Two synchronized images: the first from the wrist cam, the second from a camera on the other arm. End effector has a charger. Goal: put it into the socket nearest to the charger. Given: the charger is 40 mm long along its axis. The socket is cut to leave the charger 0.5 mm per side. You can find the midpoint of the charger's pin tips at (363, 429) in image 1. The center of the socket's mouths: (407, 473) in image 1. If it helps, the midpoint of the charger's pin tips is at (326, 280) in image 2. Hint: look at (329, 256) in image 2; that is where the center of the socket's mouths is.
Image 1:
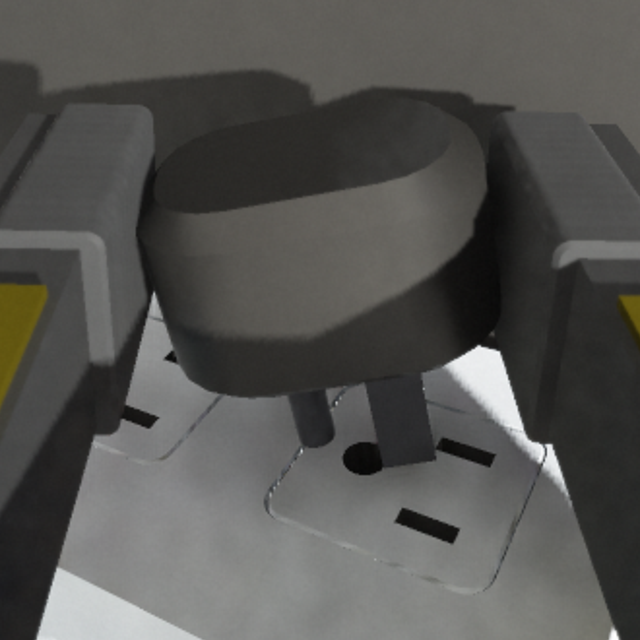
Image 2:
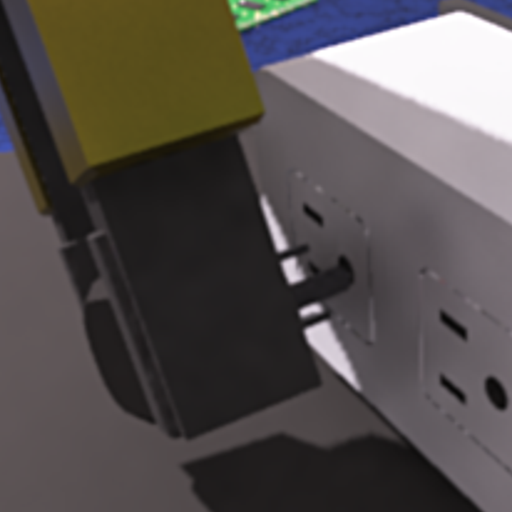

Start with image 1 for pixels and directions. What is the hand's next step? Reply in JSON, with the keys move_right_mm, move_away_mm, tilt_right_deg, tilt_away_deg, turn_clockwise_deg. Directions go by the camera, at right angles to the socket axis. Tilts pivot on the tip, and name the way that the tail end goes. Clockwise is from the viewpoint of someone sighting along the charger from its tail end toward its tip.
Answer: {"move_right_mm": 5.2, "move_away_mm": -3.1, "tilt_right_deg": 7, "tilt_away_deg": 1, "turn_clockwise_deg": 29}
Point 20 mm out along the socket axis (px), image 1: (403, 342)
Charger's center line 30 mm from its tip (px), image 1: (317, 228)
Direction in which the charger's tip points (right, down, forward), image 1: [0.21, 0.88, 0.42]
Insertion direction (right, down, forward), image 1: [0.08, 0.90, 0.42]
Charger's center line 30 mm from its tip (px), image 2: (180, 337)
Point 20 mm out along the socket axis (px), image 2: (232, 292)
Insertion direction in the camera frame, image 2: [0.85, -0.36, 0.40]
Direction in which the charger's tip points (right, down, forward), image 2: [0.79, -0.35, 0.51]
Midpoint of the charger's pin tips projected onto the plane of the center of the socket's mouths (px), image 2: (346, 272)
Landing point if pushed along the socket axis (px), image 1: (365, 455)
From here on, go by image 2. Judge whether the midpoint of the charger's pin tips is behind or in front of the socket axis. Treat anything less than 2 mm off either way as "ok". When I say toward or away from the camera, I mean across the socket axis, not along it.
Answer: In front
